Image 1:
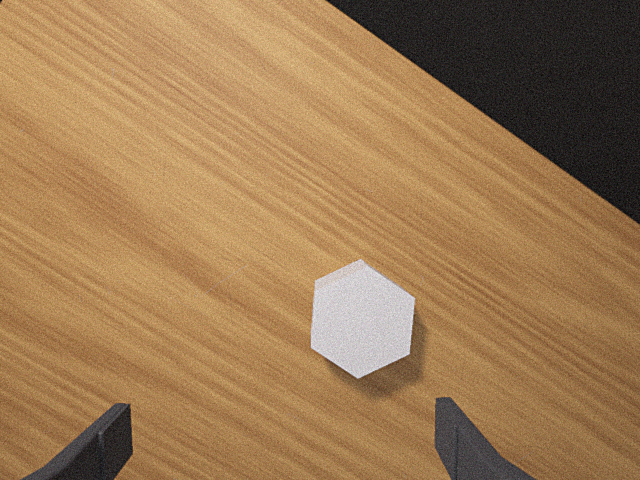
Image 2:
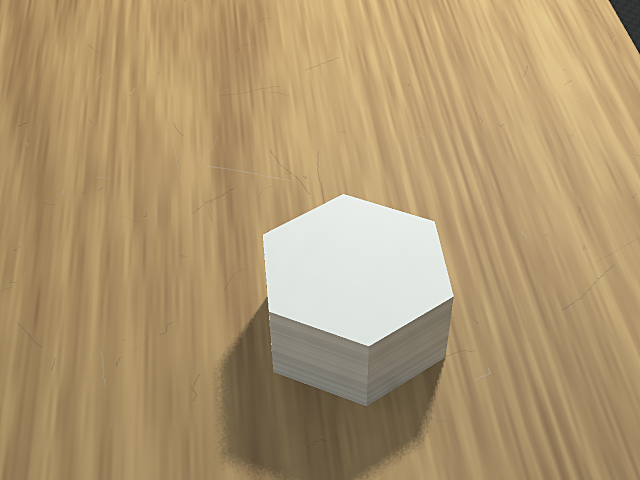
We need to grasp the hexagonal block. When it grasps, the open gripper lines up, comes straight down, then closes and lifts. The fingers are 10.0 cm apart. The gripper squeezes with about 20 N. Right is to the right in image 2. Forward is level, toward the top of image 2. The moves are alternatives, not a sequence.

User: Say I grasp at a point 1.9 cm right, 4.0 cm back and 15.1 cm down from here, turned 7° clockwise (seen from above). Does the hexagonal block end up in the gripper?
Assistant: Yes

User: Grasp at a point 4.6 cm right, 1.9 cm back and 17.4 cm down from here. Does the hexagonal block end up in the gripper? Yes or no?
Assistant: No

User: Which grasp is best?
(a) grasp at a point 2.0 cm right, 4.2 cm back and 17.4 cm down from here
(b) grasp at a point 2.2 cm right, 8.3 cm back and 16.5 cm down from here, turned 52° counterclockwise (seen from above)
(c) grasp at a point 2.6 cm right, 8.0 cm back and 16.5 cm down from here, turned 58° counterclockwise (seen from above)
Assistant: (a)

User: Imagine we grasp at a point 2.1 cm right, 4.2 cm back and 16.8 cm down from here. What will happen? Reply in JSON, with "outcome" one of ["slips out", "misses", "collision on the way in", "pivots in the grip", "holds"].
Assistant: {"outcome": "holds"}

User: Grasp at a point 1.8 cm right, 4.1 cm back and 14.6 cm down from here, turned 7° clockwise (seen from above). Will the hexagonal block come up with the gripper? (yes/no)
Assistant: yes

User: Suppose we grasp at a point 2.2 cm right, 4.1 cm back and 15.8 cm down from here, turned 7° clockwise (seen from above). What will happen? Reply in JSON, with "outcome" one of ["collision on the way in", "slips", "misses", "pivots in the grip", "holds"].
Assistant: {"outcome": "holds"}
